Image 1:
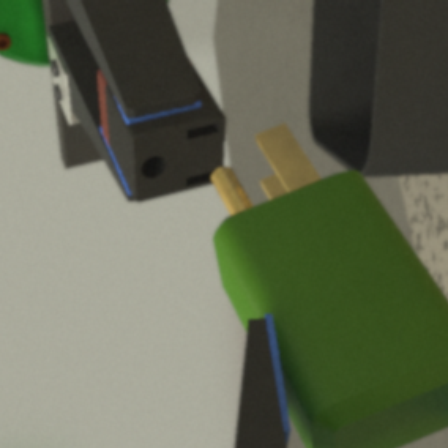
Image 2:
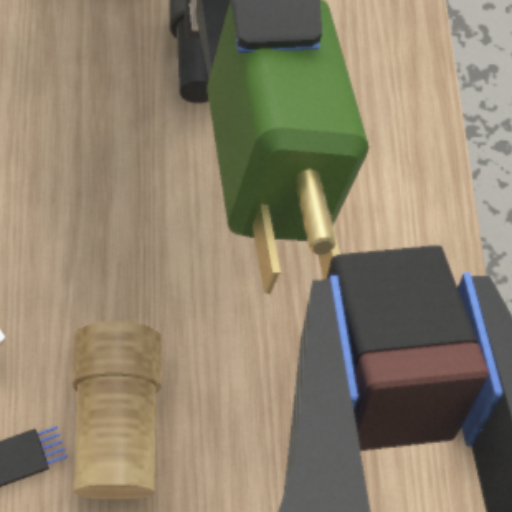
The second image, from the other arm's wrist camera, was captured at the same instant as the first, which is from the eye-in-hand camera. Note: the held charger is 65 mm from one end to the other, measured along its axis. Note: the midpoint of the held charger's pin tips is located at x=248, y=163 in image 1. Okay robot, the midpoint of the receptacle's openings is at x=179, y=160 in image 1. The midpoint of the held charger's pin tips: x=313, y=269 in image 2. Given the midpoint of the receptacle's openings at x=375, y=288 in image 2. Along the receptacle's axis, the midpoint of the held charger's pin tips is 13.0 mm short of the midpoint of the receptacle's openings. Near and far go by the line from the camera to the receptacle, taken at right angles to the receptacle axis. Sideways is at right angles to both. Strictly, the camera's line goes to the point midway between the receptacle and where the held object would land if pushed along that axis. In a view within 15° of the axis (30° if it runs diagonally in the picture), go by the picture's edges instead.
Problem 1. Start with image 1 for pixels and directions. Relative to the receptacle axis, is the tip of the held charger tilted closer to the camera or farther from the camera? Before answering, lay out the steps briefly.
Tip at x=248, y=163
50 mm back along its center line: x=361, y=354
If it were straight, that would be at x=361, y=347
The difference has a component of 6.5 px farther from the camera
At about 2.97 px/mm, that's 6.5 / 2.97 = 2.2 mm
Its rear end leans asin(2.2 / 50) = 3° that way, so its tip points closer to the camera
Answer: Closer

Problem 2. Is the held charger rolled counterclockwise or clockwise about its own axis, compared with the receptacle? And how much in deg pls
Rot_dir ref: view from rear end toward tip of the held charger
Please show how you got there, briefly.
Across its tip, its midline runs from x=210, y=178 to x=285, y=148
Matched to the receptacle, that would run from x=210, y=172 to x=285, y=153
So it's rolled about 11° counterclockwise
Answer: Counterclockwise, 11°

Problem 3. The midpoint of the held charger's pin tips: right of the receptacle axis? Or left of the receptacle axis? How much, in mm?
Right, 11.8 mm
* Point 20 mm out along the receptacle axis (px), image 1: x=213, y=223
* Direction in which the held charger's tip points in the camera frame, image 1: [-0.34, -0.78, 0.53]
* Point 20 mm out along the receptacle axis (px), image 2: x=348, y=200
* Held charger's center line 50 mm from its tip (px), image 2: x=274, y=88
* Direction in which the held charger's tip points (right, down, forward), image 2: [0.09, 0.82, -0.57]
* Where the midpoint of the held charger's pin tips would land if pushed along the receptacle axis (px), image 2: x=328, y=326
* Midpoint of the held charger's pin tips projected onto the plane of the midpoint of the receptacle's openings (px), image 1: x=224, y=124
